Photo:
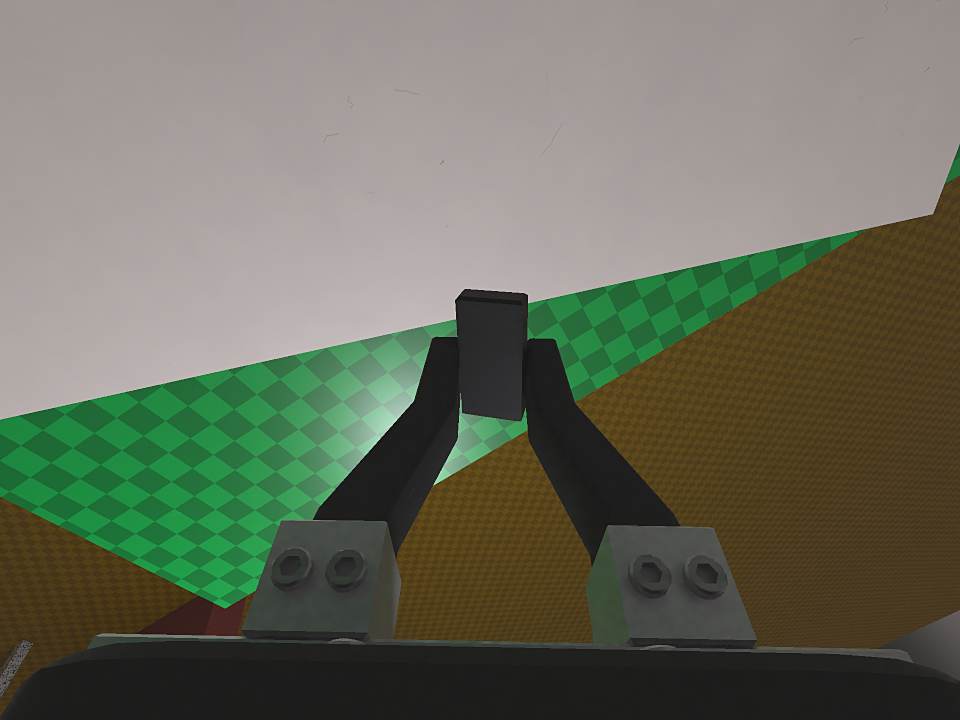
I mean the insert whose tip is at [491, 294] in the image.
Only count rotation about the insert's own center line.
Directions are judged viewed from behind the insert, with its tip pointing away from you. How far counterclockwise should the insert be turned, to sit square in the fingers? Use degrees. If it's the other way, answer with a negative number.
-15
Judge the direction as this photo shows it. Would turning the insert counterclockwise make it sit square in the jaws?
yes
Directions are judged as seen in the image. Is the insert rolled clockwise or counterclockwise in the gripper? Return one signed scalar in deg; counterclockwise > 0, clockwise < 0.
-15
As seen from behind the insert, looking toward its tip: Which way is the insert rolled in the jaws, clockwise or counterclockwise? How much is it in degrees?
counterclockwise, 15°
